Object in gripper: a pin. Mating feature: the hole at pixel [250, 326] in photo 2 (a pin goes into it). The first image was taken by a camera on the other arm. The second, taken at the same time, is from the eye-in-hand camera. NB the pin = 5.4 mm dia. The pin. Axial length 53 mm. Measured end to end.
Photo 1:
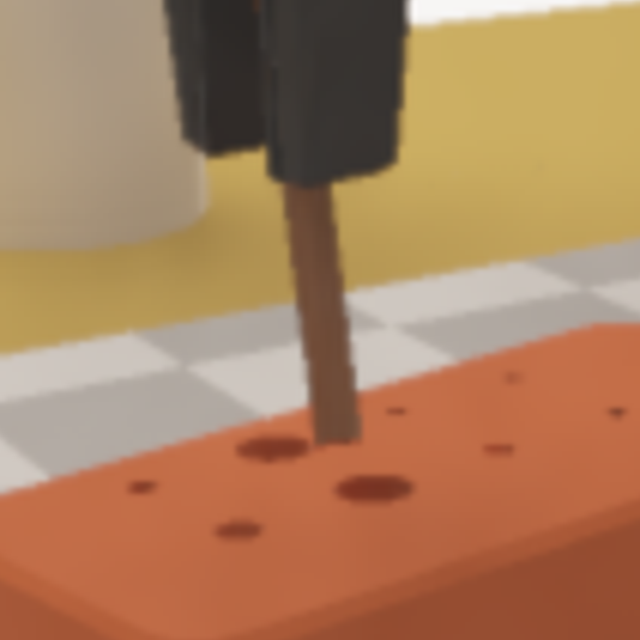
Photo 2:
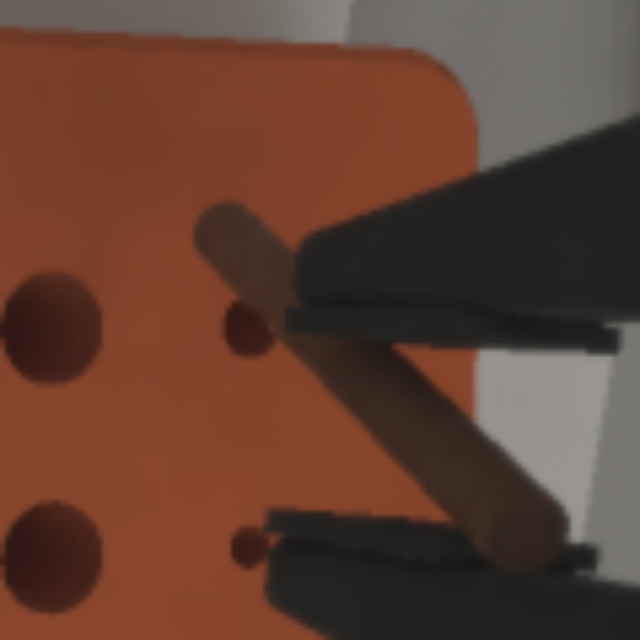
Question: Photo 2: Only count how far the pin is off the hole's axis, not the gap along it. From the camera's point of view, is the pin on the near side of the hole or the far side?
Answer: The near side.
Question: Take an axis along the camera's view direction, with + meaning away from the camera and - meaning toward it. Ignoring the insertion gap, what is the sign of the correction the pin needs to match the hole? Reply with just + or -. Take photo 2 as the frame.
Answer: +
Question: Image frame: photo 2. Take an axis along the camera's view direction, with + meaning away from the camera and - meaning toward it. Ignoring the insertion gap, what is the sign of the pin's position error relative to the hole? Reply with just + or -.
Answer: -
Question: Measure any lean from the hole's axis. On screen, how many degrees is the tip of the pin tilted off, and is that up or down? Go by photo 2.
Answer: 21.3°, up
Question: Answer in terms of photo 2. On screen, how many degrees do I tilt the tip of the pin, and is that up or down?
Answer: 21.3°, down
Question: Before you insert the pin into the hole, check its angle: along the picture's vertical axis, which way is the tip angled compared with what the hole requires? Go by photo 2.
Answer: Up
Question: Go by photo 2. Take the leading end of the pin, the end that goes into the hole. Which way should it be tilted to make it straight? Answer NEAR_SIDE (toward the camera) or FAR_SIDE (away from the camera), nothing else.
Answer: NEAR_SIDE
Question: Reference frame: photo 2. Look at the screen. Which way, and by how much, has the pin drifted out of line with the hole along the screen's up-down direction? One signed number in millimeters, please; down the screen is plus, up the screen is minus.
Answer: -7.9 mm
